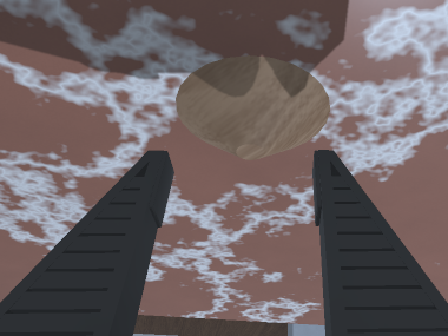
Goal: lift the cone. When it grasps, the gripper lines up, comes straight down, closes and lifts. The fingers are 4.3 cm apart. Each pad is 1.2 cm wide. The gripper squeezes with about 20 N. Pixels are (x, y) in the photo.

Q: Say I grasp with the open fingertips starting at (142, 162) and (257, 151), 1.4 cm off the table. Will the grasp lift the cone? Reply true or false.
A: false
